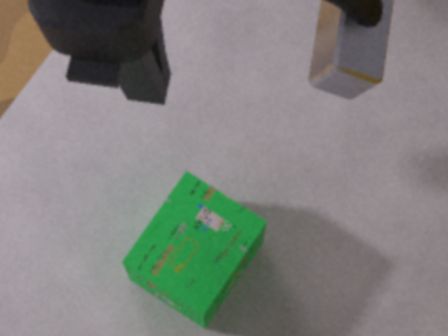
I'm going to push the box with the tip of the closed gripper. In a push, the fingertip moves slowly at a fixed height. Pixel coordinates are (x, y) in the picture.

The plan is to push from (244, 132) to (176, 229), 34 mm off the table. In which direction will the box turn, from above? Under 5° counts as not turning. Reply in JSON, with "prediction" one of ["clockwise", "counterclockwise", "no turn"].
{"prediction": "counterclockwise"}
